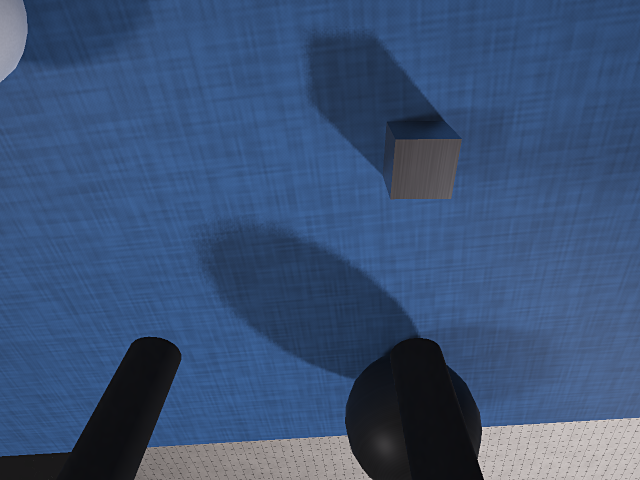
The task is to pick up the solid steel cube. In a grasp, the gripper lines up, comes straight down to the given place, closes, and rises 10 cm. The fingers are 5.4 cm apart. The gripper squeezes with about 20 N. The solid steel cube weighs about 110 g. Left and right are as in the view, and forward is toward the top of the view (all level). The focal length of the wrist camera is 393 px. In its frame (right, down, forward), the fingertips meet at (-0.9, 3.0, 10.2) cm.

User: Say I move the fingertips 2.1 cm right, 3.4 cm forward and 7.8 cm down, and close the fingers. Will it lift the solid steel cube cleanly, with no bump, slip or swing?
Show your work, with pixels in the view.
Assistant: Open fingertips: (283, 133) and (425, 133)
Their height above the table: 1.6 cm
Way in: a finger hits the solid steel cube at (444, 155).
Answer: No

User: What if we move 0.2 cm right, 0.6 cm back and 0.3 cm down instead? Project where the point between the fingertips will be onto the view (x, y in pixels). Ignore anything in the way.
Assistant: (296, 359)

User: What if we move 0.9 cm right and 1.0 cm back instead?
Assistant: (318, 379)
